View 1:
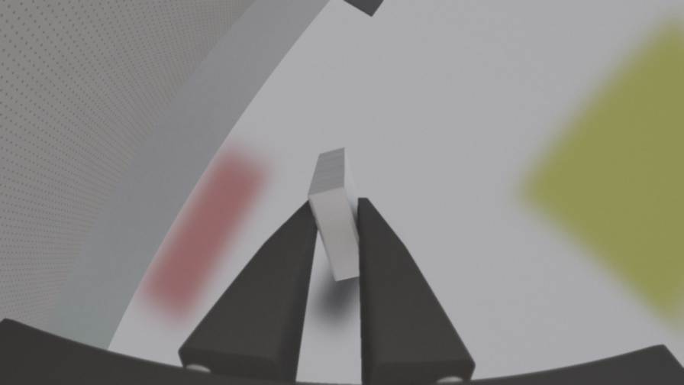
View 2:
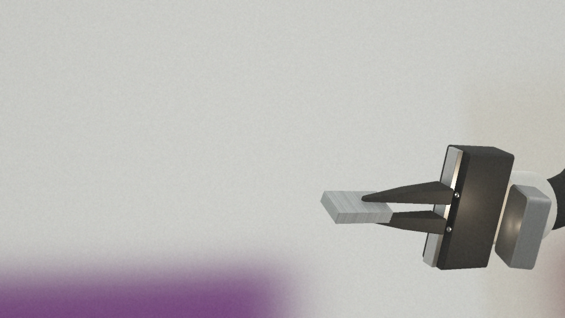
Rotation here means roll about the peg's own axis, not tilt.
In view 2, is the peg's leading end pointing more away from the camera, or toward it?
toward
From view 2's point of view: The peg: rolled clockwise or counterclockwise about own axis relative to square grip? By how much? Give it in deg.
clockwise, 16°
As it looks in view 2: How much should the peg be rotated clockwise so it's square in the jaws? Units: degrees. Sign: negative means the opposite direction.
-16
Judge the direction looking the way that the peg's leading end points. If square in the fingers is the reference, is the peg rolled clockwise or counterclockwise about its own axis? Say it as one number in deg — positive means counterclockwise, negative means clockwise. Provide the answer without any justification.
16
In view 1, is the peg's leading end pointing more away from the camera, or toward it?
away
